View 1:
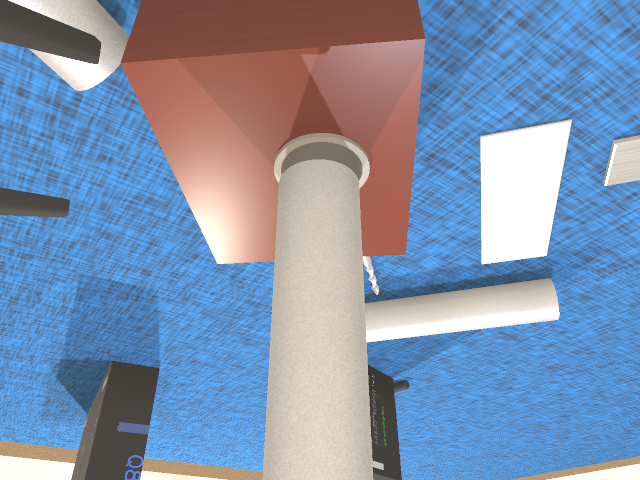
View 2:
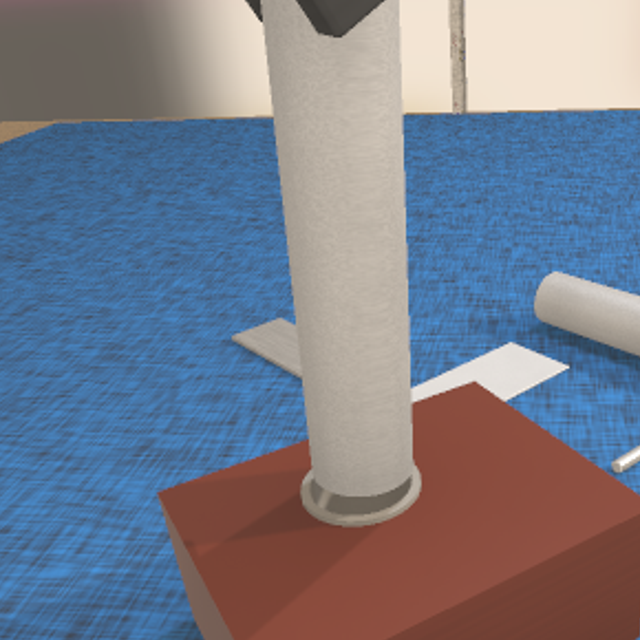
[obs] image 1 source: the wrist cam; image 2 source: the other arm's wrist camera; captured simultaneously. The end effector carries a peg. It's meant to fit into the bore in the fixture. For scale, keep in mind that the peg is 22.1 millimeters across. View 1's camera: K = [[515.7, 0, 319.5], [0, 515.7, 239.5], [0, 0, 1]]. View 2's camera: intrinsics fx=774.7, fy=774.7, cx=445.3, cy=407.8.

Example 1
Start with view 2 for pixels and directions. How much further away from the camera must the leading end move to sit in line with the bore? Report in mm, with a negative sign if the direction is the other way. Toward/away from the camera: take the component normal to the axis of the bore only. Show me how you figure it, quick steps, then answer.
View 2: leading end at (363, 466), bore at (360, 483)
View 1: leading end at (318, 185), bore at (321, 171)
Let g be the gap along the axis, d the offset away from view 2's camera, and s the offset to the right in view 2
s ≈ 0.9 mm
In view 2 it looks 3.5 mm out along the axis: 0.81 g + 0.58 d = 3.5
In view 1 it looks -0.8 mm across the axis (right is positive): 0.95 d - 0.31 s = -0.8
Solving: g = 4.7 mm, d = -0.5 mm
Answer: 0.5
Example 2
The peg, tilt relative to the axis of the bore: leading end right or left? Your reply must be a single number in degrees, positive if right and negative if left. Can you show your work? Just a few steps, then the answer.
Leading end at (363, 466)
50 mm back along its center line: (347, 246)
If it were straight, that would be at (336, 247)
The difference has a component of 11.0 px right
At about 5.38 px/mm, that's 11.0 / 5.38 = 2.0 mm
Its tail end leans asin(2.0 / 50) = 2° that way, so its leading end points left
Answer: -2
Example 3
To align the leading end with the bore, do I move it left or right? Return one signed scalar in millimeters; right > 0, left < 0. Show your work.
Leading end at (363, 466), bore at (360, 483)
Gap along the axis ≈ 4.7 mm
Pushed straight in, it lands at (365, 484)
Its miss has a component of 4.1 px right
Scale that way ≈ 4.51 px/mm
Offset = 4.1 / 4.51 = 0.9 mm
Answer: -0.9
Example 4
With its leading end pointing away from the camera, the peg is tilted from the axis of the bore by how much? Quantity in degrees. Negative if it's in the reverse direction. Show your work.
Leading end at (363, 466)
50 mm back along its center line: (347, 246)
If it were straight, that would be at (336, 247)
The difference has a component of 0.7 px away from the camera
At about 1.75 px/mm, that's 0.7 / 1.75 = 0.4 mm
Its tail end leans asin(0.4 / 50) = 0° that way
Answer: 0
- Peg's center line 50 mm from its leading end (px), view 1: (318, 362)
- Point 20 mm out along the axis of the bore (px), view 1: (322, 229)
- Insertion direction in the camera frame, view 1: [0.00, -0.83, 0.56]
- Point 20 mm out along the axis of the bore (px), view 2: (351, 406)
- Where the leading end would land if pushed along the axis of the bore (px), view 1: (318, 172)
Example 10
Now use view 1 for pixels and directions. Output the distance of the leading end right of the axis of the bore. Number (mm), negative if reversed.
-0.8
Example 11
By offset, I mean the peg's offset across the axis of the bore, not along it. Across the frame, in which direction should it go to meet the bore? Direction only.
right
